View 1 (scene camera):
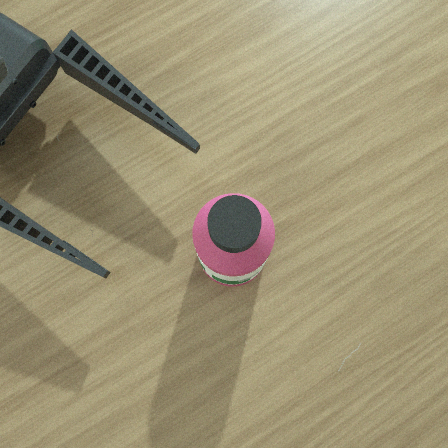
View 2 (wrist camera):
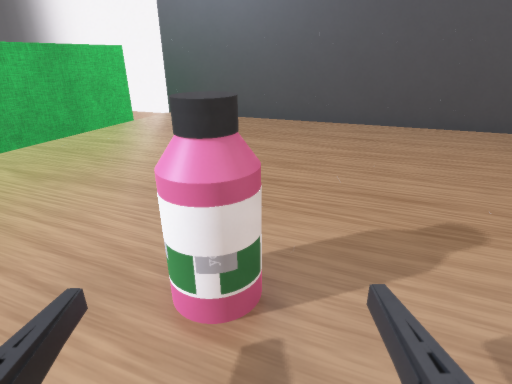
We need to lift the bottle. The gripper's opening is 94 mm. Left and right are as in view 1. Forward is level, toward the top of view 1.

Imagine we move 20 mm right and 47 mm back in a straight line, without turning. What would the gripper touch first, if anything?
The bottle
